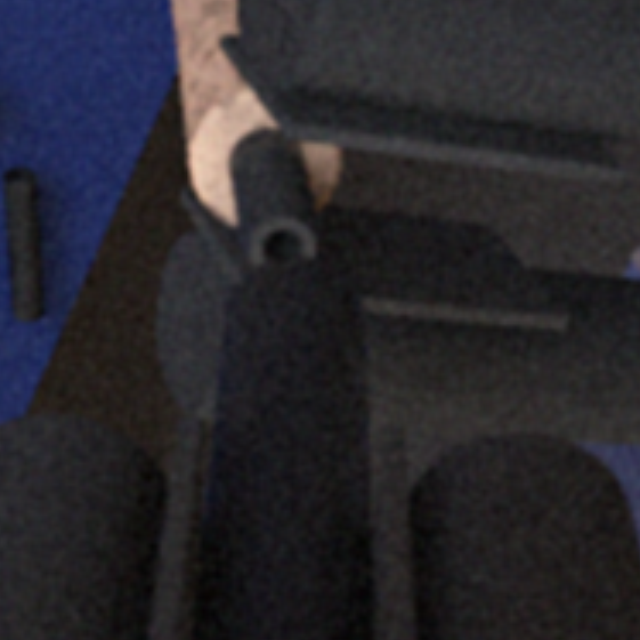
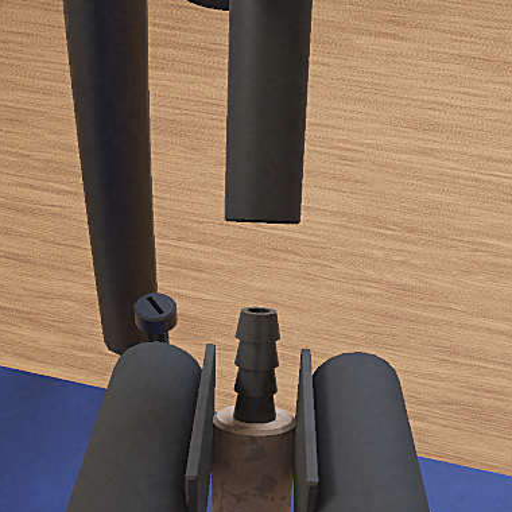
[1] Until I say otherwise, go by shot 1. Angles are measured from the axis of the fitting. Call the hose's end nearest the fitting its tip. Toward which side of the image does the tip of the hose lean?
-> Right
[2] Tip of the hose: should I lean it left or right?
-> Left.
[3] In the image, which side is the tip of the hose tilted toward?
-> Right
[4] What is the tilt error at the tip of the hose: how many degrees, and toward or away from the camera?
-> 3° away from the camera
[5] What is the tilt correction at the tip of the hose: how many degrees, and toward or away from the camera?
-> 3° toward the camera
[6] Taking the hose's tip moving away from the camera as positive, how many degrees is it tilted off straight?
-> 3°
